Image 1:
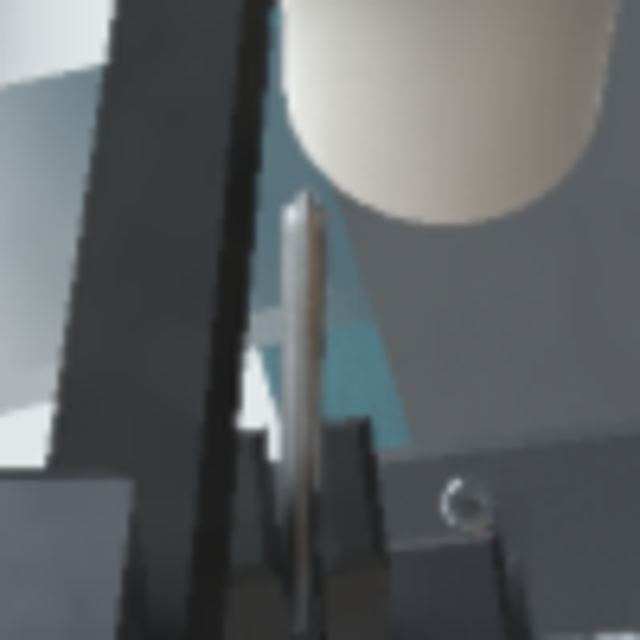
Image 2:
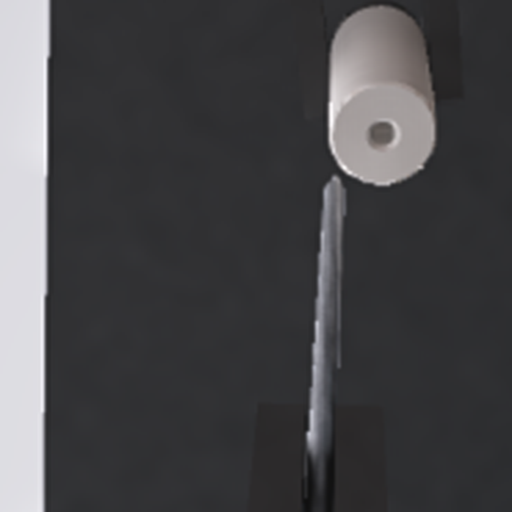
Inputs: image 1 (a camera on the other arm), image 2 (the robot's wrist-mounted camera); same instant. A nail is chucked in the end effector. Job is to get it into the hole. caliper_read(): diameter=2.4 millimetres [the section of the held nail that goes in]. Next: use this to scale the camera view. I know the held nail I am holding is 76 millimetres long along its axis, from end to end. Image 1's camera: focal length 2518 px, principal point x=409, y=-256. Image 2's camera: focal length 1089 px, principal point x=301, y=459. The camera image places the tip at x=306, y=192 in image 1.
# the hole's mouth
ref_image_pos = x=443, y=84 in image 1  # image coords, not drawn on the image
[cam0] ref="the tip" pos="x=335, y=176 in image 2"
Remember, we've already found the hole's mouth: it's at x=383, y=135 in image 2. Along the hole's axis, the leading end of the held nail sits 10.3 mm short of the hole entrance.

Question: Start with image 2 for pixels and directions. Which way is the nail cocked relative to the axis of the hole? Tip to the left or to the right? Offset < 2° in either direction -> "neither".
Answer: neither
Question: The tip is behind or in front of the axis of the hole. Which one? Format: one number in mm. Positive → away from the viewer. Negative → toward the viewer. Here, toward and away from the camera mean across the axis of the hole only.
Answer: 0
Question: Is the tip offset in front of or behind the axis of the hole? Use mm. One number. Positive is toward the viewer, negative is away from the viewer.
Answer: 0
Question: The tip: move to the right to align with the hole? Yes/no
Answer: Yes
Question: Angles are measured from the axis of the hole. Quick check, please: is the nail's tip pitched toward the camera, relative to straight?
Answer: Yes
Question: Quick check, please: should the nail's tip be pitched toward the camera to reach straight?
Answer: No
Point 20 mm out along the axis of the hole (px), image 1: x=430, y=278
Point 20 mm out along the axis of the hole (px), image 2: x=388, y=212
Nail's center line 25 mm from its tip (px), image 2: x=329, y=299
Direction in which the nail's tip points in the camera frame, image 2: [0.05, -0.70, 0.72]
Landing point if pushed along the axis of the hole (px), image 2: x=335, y=139
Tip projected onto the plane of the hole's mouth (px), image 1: x=304, y=85
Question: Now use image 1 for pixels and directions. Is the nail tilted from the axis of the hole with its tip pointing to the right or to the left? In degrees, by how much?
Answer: 1° right
